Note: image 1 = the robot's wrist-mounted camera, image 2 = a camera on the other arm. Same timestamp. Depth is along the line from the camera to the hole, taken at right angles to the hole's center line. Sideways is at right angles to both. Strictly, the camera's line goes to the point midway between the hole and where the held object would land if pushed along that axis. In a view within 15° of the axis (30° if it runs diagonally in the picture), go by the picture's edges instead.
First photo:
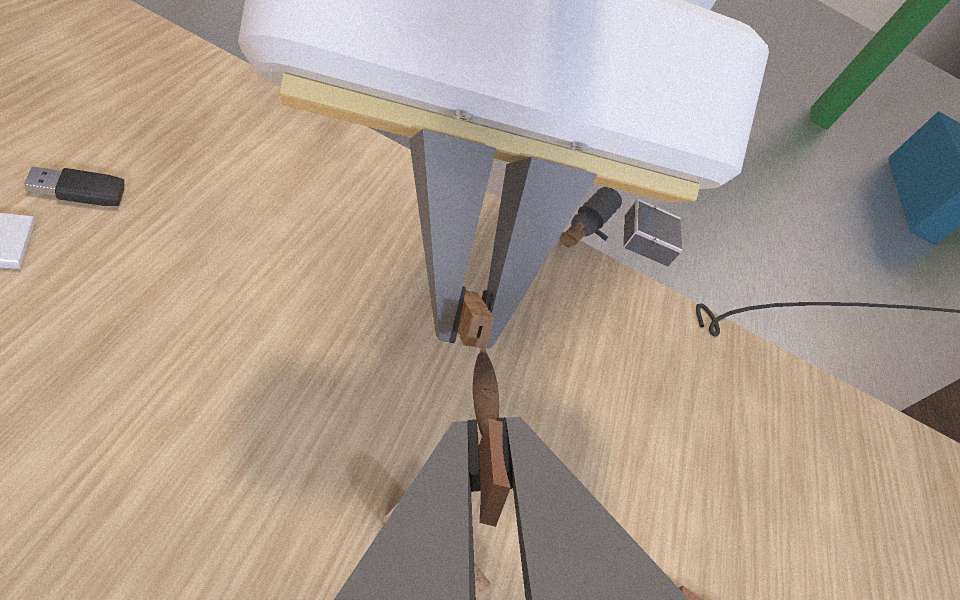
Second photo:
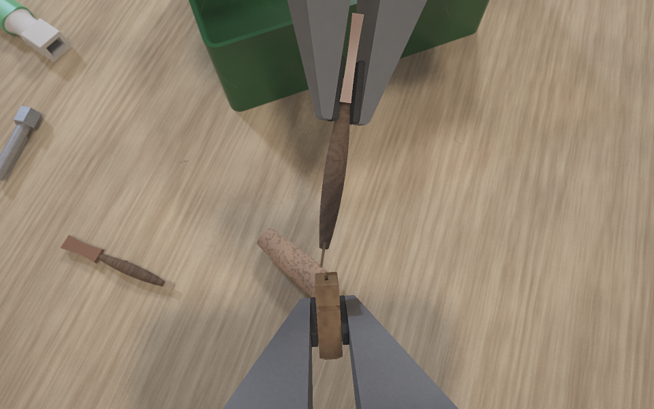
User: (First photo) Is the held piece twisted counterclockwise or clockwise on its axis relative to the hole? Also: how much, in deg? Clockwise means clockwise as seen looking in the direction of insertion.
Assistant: 3° clockwise
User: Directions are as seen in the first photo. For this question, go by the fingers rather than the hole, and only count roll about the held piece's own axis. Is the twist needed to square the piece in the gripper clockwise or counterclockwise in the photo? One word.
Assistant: counterclockwise
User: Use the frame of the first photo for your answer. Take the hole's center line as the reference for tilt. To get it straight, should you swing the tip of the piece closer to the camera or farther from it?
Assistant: closer
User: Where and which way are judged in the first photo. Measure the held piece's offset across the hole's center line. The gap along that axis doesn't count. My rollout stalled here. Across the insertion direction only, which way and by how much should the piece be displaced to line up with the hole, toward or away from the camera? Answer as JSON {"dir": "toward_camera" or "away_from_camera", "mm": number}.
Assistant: {"dir": "toward_camera", "mm": 3.7}
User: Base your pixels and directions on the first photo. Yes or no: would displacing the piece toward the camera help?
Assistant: Yes
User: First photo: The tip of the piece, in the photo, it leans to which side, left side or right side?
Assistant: right
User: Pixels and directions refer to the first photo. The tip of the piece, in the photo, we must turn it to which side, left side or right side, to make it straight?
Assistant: left
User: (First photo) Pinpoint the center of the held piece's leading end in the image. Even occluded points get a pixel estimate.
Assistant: [482, 348]
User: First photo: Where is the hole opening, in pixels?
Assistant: [479, 332]
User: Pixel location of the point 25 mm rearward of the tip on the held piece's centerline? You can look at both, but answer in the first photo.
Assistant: [485, 388]
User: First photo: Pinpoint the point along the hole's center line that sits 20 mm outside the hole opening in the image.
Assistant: [497, 363]
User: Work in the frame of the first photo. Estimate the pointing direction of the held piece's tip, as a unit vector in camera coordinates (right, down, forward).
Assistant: [-0.03, -0.31, 0.95]
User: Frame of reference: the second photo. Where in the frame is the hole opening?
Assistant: [326, 277]
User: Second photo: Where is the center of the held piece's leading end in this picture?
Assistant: [321, 265]
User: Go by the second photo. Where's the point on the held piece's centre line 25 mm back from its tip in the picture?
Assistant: [333, 182]
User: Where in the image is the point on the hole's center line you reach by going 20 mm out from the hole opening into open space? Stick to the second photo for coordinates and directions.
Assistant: [322, 210]
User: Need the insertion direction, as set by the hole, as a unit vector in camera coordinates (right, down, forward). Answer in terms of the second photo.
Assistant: [0.06, 0.98, 0.19]
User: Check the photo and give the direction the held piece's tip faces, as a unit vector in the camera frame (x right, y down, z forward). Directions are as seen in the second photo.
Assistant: [-0.14, 0.97, 0.17]
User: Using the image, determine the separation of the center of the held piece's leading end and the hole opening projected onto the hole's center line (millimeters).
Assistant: 2.4
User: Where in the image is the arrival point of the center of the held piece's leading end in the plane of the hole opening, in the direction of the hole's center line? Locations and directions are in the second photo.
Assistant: [321, 273]
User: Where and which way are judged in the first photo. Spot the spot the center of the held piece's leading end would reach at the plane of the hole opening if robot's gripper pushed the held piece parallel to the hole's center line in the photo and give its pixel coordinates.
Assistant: [480, 345]
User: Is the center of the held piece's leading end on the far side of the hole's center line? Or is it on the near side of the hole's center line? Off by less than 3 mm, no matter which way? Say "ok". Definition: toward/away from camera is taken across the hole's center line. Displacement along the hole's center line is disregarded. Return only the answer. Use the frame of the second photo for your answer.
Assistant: Far side
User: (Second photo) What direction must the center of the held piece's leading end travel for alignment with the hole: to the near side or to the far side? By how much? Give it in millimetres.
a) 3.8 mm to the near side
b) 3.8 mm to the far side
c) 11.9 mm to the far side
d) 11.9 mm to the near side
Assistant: a
